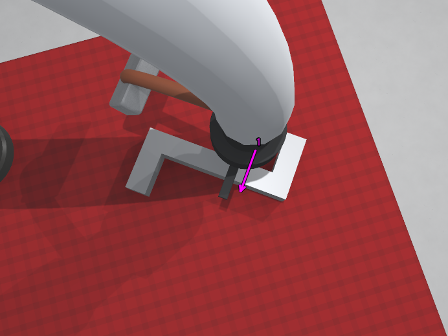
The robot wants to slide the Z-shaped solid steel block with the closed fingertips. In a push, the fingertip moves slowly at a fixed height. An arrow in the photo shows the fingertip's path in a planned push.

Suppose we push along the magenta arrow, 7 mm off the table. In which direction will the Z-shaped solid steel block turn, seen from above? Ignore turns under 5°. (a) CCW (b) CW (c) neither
b
